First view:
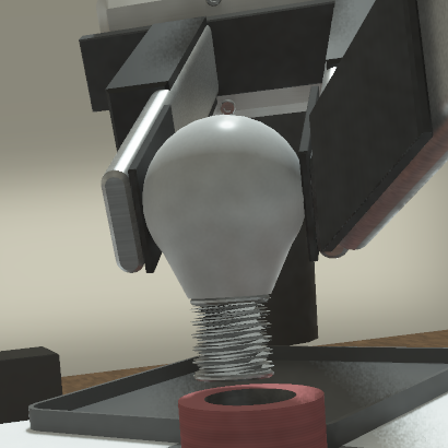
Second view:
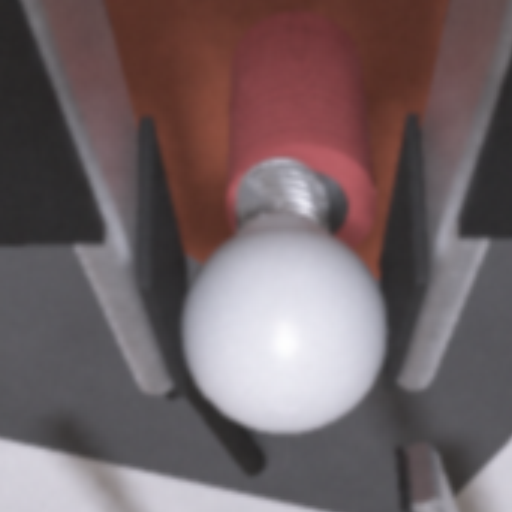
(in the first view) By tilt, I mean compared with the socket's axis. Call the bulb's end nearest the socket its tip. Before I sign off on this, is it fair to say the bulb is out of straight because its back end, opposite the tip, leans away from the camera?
Yes
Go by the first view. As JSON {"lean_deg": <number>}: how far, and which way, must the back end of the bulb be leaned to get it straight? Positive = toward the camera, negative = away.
{"lean_deg": 4}
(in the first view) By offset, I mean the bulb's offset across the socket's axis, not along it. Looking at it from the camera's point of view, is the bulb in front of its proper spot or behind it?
behind
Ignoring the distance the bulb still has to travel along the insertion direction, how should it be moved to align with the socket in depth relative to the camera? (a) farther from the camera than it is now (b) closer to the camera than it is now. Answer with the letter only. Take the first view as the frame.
b
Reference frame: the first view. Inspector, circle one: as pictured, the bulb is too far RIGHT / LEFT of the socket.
Left
